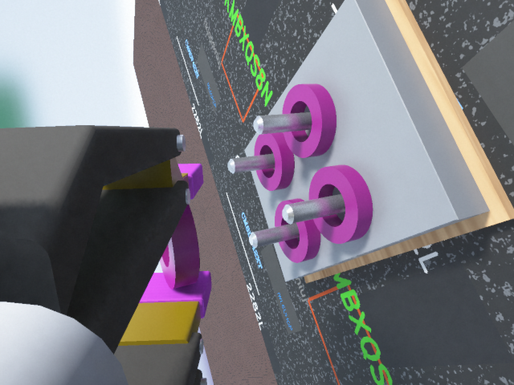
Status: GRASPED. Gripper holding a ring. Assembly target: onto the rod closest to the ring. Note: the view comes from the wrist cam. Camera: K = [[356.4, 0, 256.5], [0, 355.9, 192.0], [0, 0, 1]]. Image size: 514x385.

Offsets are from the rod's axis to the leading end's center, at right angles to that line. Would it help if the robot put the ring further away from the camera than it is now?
Yes

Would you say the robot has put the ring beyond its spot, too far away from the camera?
No
